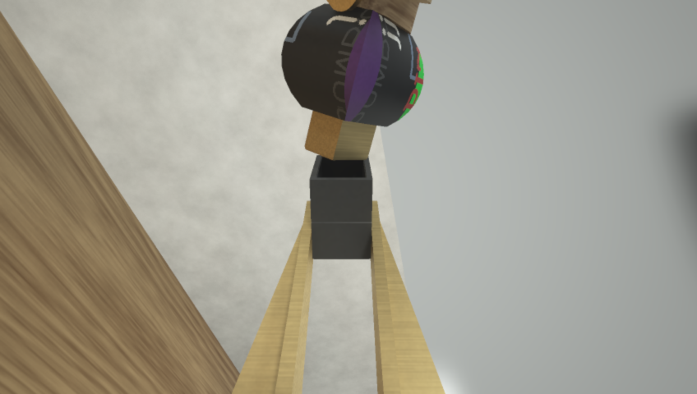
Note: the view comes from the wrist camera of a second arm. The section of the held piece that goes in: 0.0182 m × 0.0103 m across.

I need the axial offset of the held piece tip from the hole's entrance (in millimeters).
3

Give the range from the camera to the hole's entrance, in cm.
10.9 cm

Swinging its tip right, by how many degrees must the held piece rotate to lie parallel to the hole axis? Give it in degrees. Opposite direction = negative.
15

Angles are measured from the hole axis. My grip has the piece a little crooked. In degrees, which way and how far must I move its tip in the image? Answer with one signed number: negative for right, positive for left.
-15°

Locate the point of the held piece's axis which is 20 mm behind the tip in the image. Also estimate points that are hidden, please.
(354,85)

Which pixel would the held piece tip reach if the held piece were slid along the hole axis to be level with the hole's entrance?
(337,164)

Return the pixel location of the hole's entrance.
(341,166)

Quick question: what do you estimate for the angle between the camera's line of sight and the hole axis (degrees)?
73

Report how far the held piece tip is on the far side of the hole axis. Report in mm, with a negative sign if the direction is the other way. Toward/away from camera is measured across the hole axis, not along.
2

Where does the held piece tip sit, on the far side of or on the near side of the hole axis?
Far side

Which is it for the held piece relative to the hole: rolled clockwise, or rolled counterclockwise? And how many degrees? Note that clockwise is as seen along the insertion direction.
35° clockwise

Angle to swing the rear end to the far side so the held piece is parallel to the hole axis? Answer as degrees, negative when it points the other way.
-5

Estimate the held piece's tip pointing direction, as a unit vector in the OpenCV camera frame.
[-0.25, 0.93, 0.26]

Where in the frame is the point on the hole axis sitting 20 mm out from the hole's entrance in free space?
(341,95)

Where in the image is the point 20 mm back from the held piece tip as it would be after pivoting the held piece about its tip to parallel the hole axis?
(336,83)

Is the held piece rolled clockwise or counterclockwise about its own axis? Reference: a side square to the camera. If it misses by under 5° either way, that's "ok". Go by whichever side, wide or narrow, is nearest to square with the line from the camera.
Clockwise

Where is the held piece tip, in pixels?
(336,154)

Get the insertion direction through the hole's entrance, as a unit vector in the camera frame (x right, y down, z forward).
[0.00, 0.93, 0.36]

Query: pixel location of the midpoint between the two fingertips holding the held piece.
(367,5)

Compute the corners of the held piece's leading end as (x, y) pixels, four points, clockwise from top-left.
(305,149), (340,150), (365,159), (332,160)

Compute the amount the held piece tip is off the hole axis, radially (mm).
2
